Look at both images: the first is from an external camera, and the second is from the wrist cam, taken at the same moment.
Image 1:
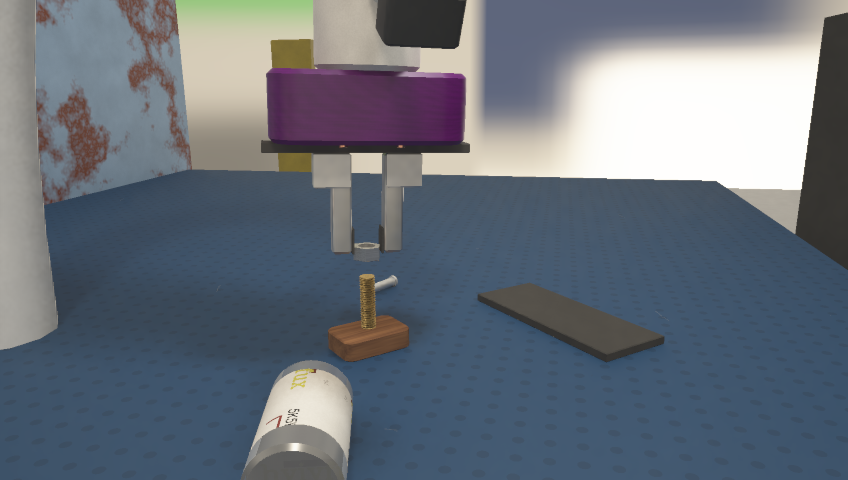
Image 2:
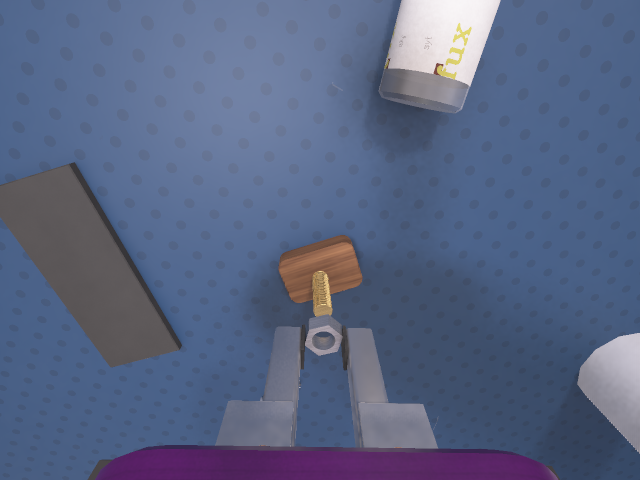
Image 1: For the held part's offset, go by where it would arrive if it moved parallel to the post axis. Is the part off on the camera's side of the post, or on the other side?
the other side
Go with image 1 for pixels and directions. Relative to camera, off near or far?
Far
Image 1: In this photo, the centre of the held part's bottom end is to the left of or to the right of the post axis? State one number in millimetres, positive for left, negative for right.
-0.2
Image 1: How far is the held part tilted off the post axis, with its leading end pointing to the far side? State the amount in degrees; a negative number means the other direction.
-1
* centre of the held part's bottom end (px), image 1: x=366, y=258
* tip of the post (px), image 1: x=367, y=275
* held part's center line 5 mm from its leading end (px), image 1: x=366, y=250
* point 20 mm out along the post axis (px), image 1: x=366, y=245
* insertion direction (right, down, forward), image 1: [0.01, 0.97, 0.24]
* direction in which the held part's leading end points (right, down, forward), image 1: [-0.02, 0.97, 0.23]
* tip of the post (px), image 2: x=323, y=312
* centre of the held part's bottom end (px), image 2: x=323, y=328
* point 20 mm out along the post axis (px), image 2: x=325, y=338
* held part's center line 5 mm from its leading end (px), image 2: x=323, y=335
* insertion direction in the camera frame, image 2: [-0.04, -0.40, 0.92]
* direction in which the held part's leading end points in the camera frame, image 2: [-0.01, -0.41, 0.91]
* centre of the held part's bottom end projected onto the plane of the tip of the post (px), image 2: x=322, y=314
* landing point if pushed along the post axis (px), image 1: x=367, y=275
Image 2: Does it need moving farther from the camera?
No.
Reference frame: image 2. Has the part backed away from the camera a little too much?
Yes
